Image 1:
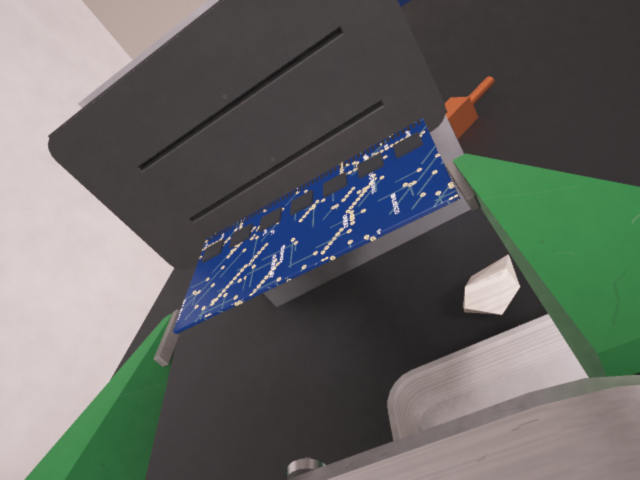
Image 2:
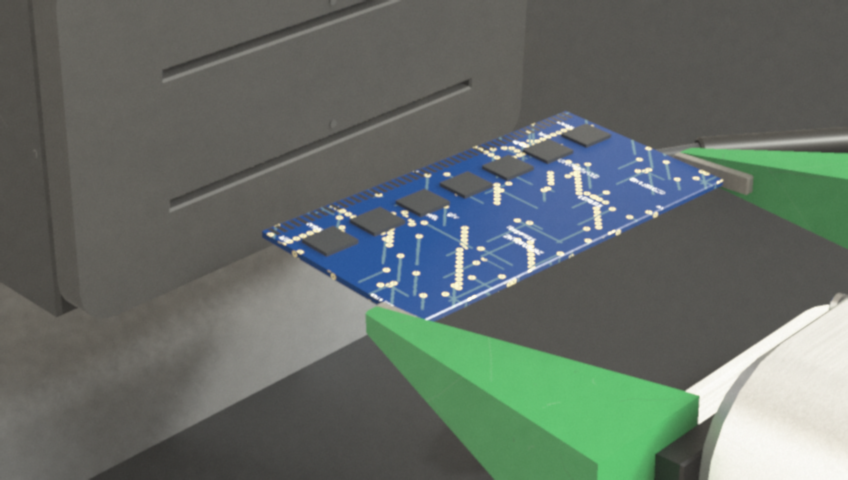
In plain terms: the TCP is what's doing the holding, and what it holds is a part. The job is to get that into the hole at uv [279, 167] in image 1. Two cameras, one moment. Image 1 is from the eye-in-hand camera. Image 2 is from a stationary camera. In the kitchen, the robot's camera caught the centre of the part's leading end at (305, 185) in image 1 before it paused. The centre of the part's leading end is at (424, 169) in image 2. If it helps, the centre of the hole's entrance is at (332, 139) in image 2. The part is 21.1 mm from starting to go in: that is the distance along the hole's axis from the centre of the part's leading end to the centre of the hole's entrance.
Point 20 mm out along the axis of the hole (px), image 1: (277, 189)
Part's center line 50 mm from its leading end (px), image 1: (298, 270)
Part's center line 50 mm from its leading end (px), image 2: (577, 246)
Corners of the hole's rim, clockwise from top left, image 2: (178, 198), (464, 82), (464, 89), (179, 206)
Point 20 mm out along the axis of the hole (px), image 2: (390, 166)
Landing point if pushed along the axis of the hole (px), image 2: (362, 142)
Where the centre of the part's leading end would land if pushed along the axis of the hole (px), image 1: (304, 161)
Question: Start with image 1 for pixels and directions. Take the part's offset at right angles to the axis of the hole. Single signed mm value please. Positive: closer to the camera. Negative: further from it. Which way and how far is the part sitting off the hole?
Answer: 2.9
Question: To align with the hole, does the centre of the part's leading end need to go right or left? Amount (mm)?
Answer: Left, 10.9 mm
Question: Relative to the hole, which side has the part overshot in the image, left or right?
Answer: Right
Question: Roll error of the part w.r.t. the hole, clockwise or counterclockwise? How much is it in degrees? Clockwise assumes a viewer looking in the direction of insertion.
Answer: 0°
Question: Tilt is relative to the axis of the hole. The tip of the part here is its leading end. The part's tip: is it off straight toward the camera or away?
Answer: Toward, by 2°.
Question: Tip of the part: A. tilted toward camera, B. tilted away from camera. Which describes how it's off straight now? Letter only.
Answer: A
